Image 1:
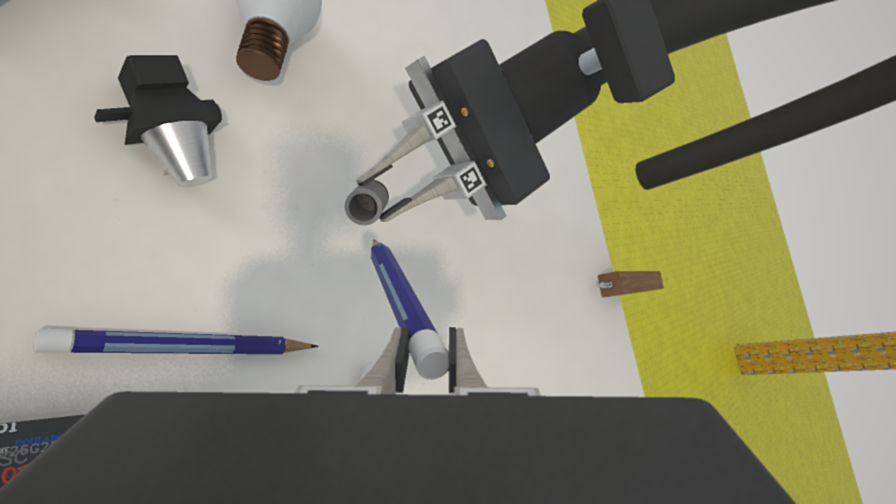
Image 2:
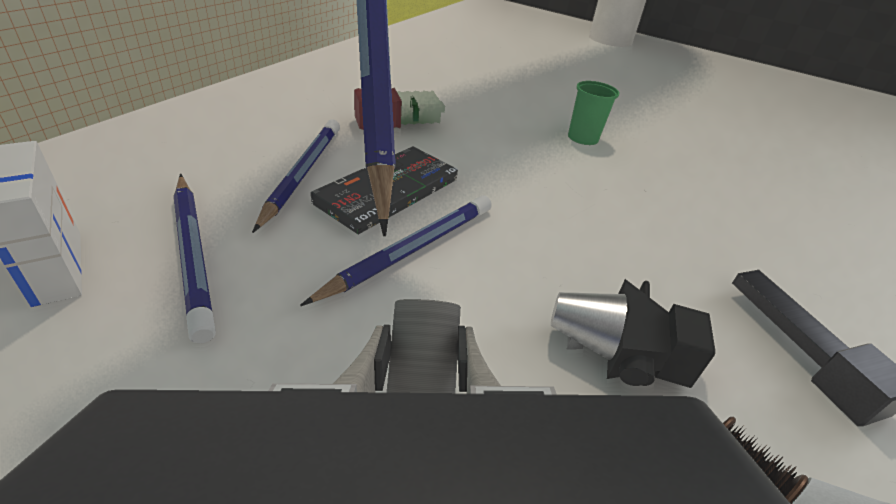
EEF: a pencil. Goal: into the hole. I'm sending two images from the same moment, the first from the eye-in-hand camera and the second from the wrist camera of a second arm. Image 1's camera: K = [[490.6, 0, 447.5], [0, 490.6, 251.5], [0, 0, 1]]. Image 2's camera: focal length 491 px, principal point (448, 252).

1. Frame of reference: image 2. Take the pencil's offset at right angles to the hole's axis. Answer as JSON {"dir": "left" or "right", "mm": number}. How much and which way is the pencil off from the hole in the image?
{"dir": "left", "mm": 15.8}
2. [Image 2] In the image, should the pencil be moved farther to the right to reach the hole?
Yes
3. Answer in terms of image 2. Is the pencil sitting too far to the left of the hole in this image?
Yes
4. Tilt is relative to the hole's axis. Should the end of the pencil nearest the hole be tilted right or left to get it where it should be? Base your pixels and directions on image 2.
left
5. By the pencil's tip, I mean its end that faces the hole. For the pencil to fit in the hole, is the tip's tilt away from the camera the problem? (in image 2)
Yes
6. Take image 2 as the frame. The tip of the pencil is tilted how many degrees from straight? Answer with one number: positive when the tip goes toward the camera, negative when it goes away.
-14°
